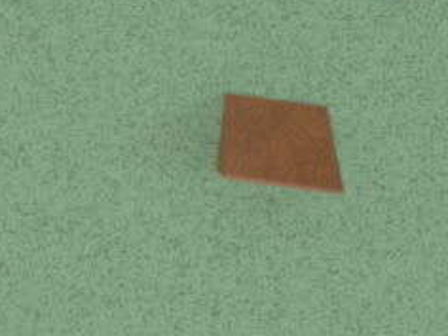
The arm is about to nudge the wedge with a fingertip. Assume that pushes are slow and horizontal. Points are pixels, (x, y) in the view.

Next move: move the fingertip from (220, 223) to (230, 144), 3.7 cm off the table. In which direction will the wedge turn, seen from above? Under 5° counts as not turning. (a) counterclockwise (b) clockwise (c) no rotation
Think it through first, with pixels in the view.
In the view, it goes mostly up.
The center of mass is at (275, 151). Projected to the push's height, it's at (284, 153).
The push's line passes left of the center of mass.
Pushing up, left of the center of mass, turns it clockwise.
Answer: b
